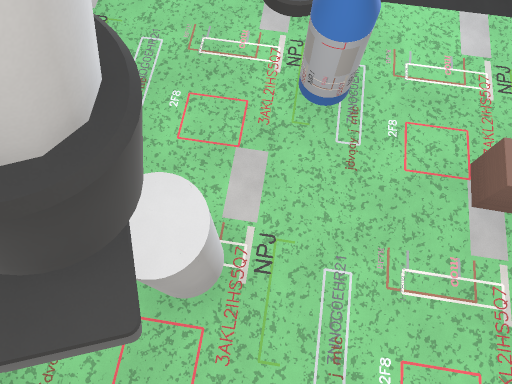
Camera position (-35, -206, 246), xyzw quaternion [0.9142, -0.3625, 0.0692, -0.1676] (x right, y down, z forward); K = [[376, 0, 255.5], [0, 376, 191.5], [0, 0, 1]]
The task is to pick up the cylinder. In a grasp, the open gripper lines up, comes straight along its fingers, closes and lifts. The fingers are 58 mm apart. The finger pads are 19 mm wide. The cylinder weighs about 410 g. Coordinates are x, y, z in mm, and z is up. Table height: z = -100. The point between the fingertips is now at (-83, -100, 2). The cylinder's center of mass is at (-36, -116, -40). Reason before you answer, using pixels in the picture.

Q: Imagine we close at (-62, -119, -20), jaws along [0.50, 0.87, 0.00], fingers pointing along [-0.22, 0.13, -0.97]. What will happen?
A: Open fingertips: (136, 227) and (147, 307)
Their height above the table: 80 mm
Way in: a finger hits the cylinder at (148, 197).
Answer: A finger hits the cylinder on the way in.
